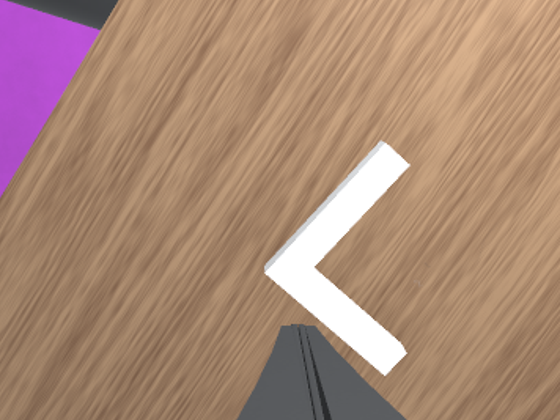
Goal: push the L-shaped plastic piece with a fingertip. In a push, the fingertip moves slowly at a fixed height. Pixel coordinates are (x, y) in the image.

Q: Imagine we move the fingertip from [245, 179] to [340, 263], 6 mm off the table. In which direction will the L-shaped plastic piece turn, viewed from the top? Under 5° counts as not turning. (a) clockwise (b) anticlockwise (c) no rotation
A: c
